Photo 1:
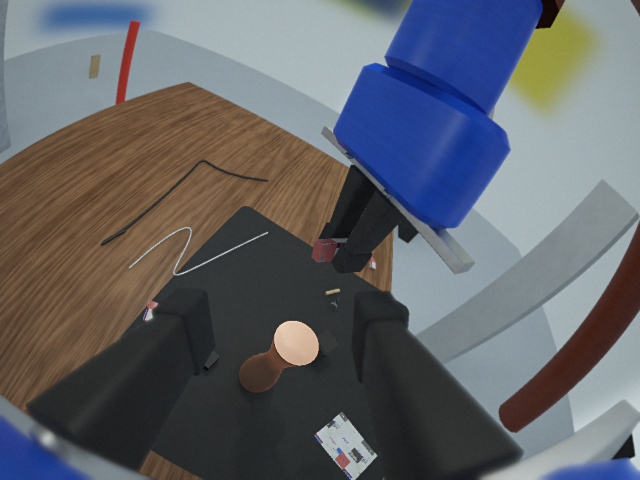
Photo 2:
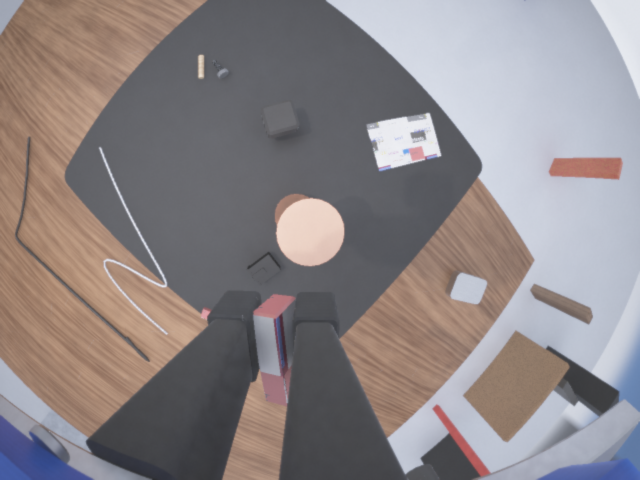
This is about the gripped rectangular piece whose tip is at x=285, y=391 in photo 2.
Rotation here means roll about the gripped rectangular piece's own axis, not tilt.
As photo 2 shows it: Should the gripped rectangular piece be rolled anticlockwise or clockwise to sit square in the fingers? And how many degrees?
anticlockwise, 18°

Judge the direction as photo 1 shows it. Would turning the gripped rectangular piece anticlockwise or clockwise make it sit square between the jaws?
clockwise

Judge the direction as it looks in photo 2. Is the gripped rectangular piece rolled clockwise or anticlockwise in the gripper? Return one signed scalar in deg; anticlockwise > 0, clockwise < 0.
-18
